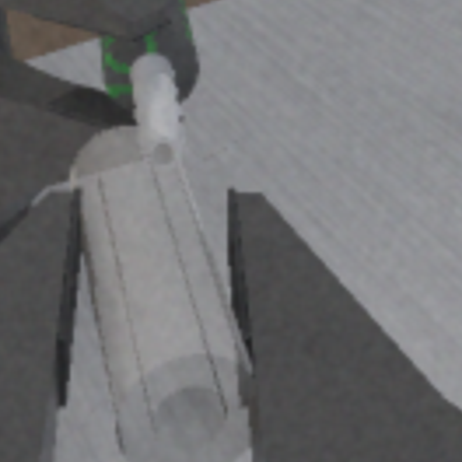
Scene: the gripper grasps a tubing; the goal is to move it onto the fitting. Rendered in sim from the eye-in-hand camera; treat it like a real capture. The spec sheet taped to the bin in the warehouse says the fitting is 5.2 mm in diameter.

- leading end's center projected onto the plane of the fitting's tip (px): (119, 110)
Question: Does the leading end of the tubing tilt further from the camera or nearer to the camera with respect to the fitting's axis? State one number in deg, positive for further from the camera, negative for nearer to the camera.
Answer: 0
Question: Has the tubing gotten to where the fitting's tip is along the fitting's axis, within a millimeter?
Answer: no
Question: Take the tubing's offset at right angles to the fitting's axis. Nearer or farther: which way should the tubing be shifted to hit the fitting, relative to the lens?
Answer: Farther
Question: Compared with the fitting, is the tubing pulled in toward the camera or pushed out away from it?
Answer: Pulled in
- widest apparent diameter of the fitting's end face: 37 px
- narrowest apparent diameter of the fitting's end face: 33 px
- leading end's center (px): (125, 174)
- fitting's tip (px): (163, 154)
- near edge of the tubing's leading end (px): (119, 124)
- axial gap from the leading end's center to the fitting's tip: 11.7 mm
